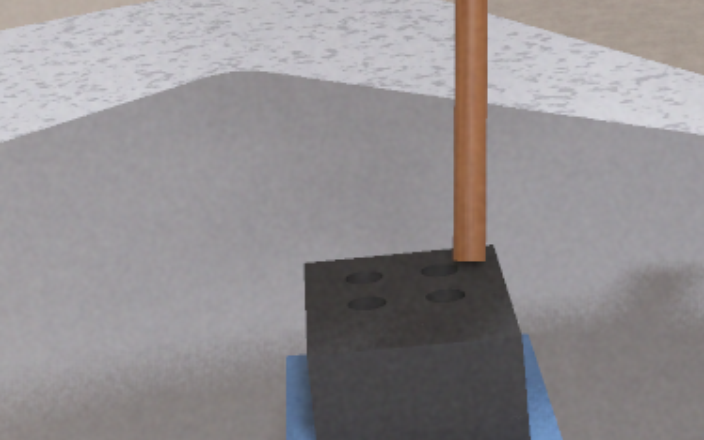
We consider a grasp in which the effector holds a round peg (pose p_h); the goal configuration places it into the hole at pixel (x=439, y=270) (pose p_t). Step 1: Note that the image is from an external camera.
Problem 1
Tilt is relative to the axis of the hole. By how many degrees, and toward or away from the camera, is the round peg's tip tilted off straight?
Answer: 16 degrees, toward the camera.

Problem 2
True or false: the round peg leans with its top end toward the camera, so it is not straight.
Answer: False

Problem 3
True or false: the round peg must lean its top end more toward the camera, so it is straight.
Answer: True

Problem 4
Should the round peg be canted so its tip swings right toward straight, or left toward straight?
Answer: Right

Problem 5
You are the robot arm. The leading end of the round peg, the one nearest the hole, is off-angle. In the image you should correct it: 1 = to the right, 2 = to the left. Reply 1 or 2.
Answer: 1

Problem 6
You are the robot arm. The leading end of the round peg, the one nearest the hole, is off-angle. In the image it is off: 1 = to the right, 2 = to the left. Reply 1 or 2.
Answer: 2

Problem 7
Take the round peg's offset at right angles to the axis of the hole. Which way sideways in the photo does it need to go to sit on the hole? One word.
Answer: left

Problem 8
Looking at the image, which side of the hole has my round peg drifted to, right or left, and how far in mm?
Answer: Right, 4 mm
